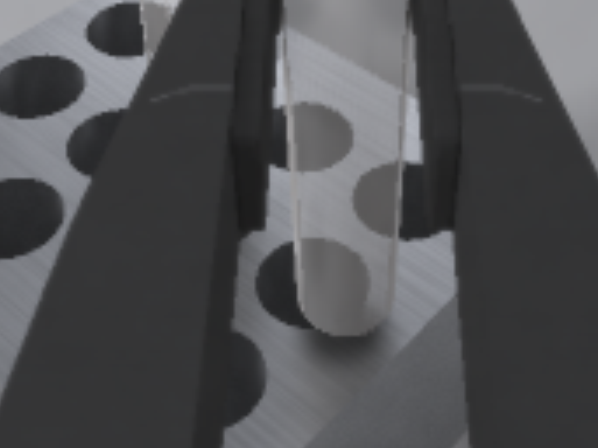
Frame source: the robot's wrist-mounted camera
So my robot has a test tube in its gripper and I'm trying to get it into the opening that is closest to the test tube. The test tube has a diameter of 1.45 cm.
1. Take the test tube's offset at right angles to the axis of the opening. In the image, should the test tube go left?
Yes
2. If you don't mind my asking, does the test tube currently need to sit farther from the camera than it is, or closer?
farther
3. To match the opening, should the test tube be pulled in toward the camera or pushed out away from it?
Pushed out
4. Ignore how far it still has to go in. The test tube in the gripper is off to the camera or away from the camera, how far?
To the camera, 5.6 mm.
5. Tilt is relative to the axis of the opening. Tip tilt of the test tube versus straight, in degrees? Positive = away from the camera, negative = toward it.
+10°
